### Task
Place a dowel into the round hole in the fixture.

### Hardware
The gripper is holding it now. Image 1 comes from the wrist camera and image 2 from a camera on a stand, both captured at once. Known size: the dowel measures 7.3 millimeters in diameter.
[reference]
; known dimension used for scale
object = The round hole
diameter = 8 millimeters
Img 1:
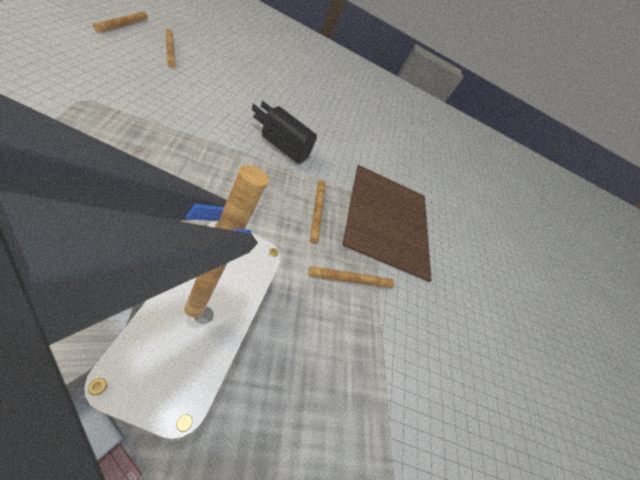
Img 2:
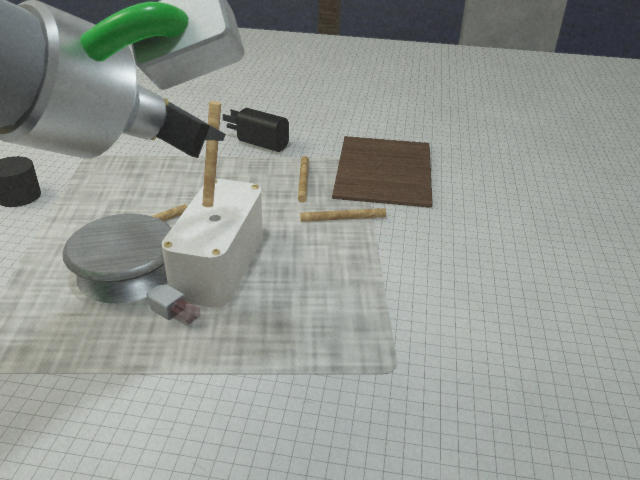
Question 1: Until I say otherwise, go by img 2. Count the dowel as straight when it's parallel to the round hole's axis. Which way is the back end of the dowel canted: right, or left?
It's canted right.

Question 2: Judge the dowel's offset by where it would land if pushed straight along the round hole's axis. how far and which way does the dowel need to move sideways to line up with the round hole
4 mm right

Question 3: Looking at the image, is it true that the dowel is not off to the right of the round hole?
Yes

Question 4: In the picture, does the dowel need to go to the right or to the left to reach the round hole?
It needs to go to the right.

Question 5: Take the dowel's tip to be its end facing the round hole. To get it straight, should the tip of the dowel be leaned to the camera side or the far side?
Lean it 6.8° to the far side.

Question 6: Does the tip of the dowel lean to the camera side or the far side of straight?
It leans to the camera side, by 6.8°.

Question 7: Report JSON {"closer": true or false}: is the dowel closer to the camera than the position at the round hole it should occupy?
{"closer": true}

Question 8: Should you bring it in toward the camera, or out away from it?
Out away from it

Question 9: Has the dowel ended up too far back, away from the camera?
No
